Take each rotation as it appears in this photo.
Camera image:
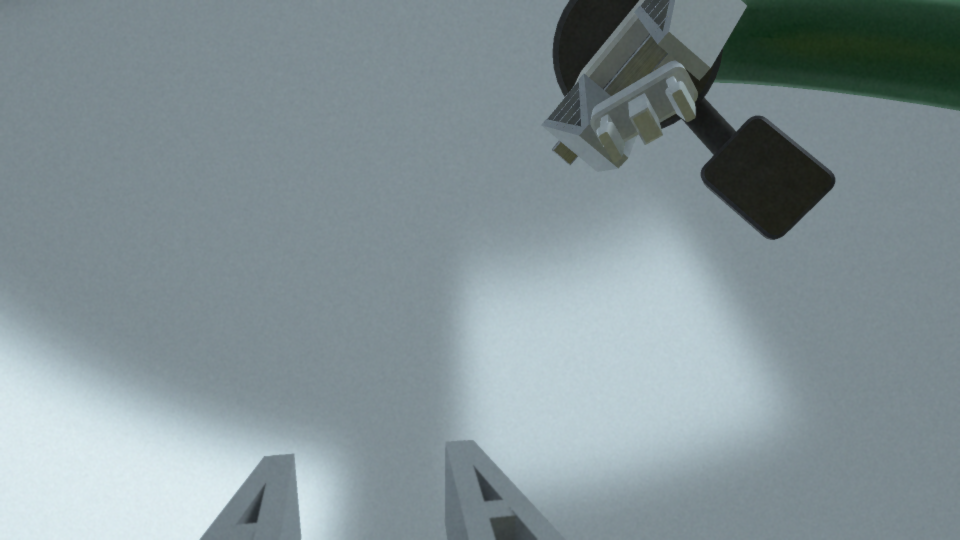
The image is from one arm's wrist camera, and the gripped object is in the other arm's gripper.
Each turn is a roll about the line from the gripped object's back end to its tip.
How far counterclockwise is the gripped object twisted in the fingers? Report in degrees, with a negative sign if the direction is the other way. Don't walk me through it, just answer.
-19
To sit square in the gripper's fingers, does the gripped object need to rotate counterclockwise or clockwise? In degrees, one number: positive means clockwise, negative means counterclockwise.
-19
